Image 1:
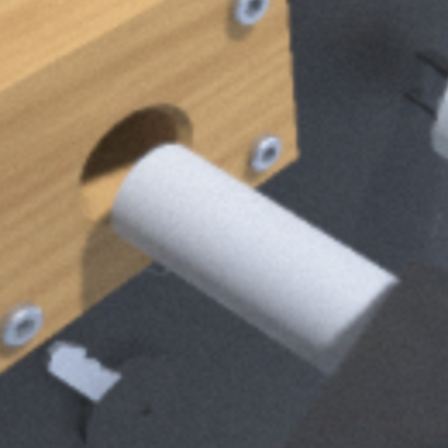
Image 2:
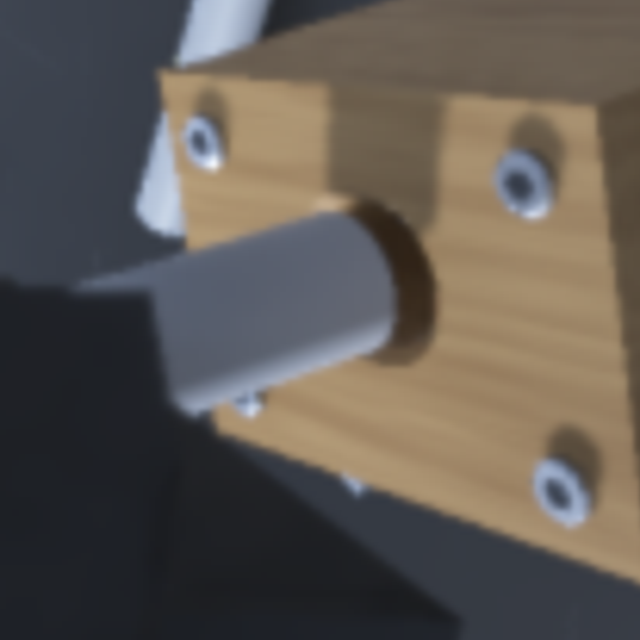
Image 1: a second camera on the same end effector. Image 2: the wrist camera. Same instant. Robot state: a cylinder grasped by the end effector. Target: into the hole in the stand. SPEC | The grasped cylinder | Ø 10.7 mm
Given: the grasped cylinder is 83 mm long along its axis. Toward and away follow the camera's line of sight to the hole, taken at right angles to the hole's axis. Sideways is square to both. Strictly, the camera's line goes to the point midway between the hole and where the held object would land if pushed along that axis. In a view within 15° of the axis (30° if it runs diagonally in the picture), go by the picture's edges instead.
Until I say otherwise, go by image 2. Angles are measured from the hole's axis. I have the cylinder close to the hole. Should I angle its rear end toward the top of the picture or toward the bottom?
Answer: Bottom

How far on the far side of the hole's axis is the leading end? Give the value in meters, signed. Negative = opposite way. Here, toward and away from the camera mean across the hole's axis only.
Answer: -0.0012

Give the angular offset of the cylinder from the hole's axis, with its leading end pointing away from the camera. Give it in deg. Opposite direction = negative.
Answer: -4.4

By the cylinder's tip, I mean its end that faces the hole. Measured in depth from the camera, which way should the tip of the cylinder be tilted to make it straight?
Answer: Away from the camera
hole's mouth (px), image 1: (138, 164)
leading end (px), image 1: (152, 191)
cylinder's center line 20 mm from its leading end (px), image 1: (307, 290)
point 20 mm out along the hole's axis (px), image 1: (275, 270)
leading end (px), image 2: (345, 280)
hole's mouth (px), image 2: (366, 278)
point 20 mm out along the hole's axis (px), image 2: (168, 366)
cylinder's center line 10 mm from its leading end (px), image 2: (237, 316)
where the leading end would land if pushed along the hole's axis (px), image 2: (373, 268)
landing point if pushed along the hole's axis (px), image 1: (132, 175)
